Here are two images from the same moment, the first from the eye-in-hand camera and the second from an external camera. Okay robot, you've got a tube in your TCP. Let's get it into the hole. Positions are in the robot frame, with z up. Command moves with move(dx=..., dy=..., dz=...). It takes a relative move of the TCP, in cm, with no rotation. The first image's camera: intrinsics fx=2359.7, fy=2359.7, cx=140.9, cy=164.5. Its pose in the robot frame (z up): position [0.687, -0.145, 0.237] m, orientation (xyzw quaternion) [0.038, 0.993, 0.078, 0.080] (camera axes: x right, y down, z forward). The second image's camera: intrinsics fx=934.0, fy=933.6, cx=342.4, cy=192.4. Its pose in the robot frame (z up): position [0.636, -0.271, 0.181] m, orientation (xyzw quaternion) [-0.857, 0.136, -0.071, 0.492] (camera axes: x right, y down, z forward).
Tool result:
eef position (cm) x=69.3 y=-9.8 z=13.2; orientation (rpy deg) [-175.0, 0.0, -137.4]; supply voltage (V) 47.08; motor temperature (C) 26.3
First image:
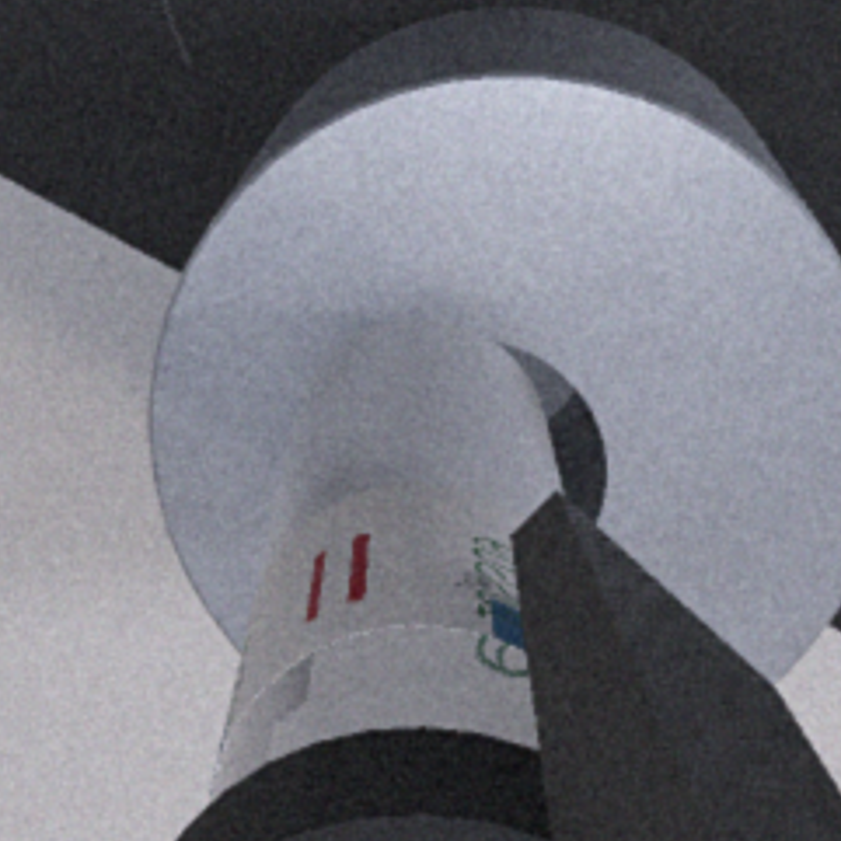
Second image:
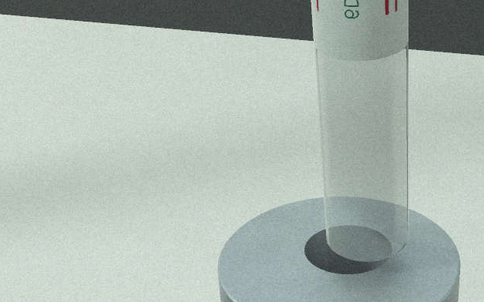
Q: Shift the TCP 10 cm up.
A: move(dx=0.0, dy=0.0, dz=10.0)

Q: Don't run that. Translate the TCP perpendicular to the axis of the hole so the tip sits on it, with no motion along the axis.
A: move(dx=-0.4, dy=0.4, dz=0.0)
